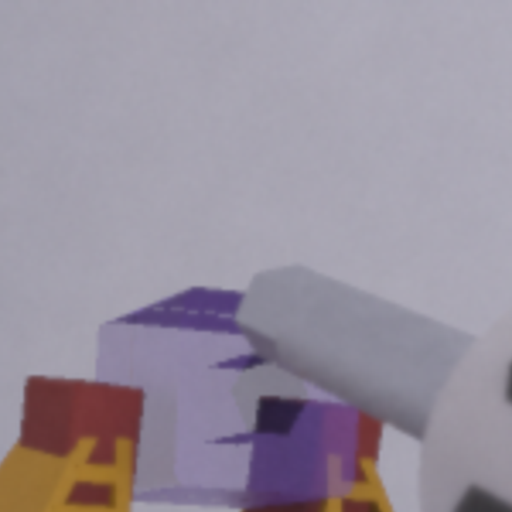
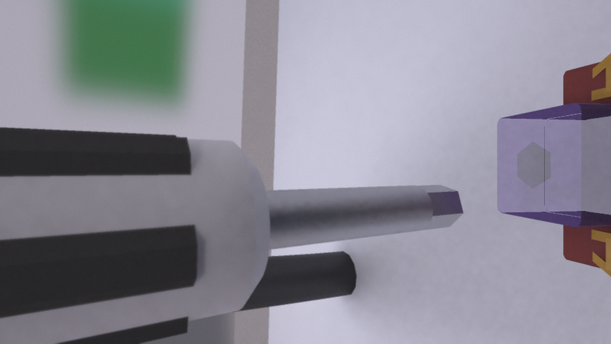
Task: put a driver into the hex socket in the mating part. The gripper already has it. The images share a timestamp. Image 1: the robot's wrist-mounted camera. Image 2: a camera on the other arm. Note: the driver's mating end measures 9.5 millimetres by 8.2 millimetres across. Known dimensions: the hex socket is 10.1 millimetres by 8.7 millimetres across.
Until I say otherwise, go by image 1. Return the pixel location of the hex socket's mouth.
x=270, y=394

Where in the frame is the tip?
x=274, y=308

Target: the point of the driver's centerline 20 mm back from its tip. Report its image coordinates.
x=373, y=354

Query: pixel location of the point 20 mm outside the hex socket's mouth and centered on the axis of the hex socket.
x=368, y=369

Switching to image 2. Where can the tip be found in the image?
x=446, y=205

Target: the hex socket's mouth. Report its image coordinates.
x=532, y=165

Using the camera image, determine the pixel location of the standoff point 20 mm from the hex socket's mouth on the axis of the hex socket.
x=444, y=165

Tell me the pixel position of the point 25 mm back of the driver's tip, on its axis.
x=357, y=212

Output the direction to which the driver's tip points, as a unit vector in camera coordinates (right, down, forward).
[0.88, 0.00, 0.48]

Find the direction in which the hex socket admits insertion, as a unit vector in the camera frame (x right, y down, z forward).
[0.99, 0.00, 0.13]

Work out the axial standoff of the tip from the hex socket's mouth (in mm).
16.2

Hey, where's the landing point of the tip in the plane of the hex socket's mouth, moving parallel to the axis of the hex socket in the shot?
x=512, y=204

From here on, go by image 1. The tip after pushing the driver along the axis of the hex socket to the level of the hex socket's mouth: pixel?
x=201, y=334

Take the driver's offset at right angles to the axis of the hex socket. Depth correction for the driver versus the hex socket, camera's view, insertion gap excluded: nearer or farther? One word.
farther

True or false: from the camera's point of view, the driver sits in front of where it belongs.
True

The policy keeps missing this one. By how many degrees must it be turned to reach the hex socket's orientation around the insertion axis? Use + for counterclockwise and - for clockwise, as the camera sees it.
-16.1°

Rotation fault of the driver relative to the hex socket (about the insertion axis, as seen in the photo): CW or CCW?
CCW

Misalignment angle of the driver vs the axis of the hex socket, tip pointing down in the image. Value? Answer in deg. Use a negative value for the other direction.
-19.9

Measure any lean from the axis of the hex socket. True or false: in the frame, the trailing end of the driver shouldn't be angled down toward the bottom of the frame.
True

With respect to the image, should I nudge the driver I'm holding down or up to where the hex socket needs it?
down

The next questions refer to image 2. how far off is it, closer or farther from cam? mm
farther, 6.3 mm

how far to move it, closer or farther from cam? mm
closer, 6.3 mm
